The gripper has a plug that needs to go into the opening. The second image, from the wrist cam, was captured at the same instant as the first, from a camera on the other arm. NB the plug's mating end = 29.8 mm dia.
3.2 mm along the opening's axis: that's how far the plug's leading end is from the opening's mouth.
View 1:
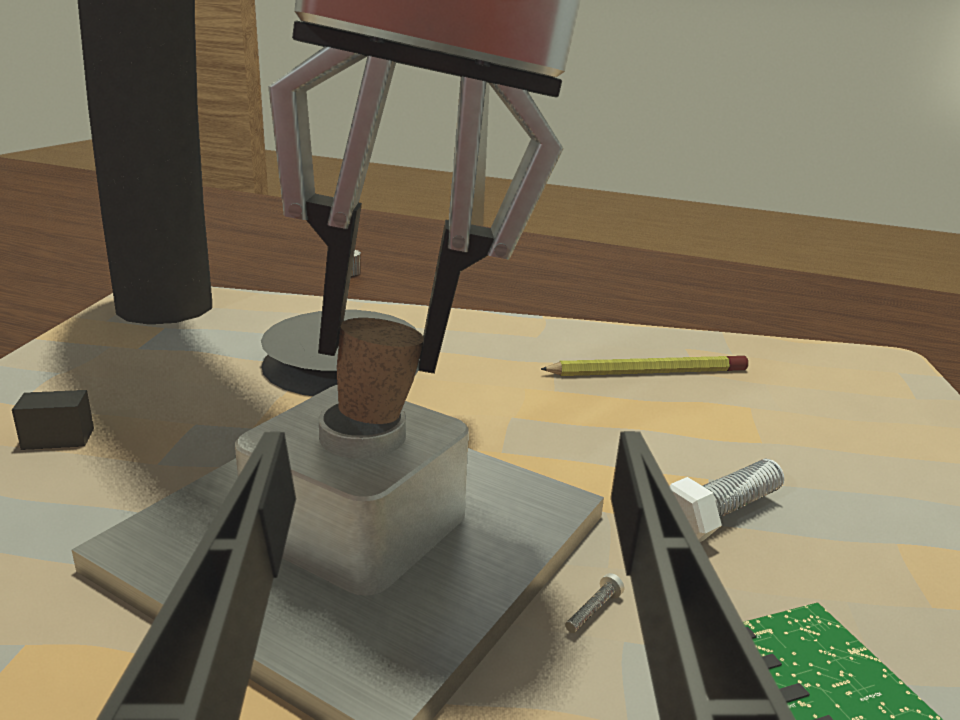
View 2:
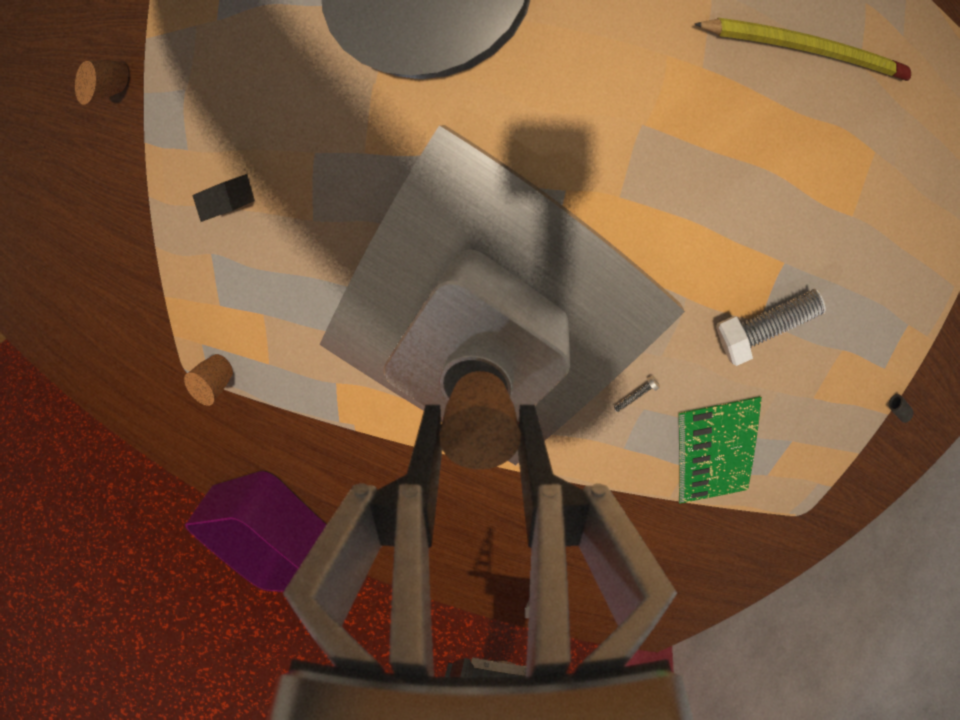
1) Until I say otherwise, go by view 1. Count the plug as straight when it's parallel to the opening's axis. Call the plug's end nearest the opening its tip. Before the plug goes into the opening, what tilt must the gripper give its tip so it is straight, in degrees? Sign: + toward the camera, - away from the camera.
-4°
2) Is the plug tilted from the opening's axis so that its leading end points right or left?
left
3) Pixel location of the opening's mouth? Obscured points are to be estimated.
(362, 416)
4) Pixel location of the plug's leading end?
(369, 410)
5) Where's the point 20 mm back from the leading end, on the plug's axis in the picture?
(377, 362)
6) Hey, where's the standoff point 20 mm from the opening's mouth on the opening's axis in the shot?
(361, 370)
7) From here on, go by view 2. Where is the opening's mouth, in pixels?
(475, 387)
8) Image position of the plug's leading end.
(480, 394)
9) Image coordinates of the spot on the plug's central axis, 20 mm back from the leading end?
(480, 420)
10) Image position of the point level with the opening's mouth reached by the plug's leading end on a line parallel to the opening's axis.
(481, 389)
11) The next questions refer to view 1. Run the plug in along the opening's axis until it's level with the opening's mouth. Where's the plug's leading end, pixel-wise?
(369, 417)
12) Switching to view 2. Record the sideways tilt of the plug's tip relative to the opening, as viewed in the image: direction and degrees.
Left, 8°
